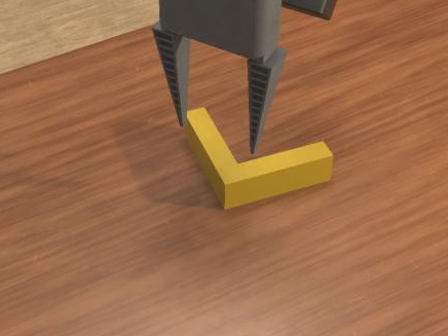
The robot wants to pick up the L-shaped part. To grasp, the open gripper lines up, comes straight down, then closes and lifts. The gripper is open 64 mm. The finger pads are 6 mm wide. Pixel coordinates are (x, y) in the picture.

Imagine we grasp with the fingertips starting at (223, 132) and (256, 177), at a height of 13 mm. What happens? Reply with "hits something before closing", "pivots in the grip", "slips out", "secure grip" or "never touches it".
hits something before closing
